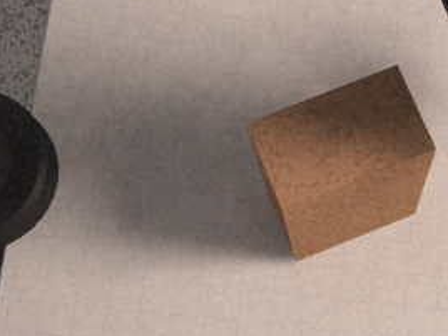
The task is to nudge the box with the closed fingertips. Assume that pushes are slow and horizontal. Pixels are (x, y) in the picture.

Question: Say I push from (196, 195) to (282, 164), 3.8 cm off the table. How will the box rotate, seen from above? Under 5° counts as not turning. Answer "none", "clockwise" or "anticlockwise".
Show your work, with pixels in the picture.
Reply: In the picture, it goes mostly right.
The center of mass is at (340, 174). Projected to the push's height, it's at (340, 181).
The push's line passes above the center of mass.
Pushing right, above the center of mass, turns it clockwise.
Answer: clockwise
